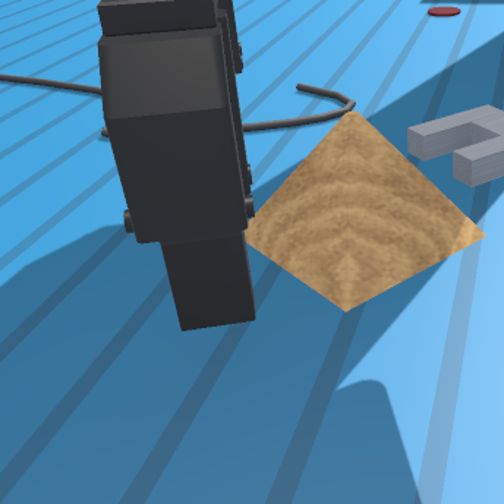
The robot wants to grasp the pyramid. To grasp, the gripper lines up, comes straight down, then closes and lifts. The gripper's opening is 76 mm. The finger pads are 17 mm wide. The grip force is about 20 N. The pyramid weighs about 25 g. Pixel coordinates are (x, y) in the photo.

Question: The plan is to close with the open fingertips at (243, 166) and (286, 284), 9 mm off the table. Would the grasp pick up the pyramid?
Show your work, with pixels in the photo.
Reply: Way in: clear.
The fingers overlap it by 9 mm from their tips.
They meet a corner or a slope.
That's too steep for friction to hold.
Answer: No.
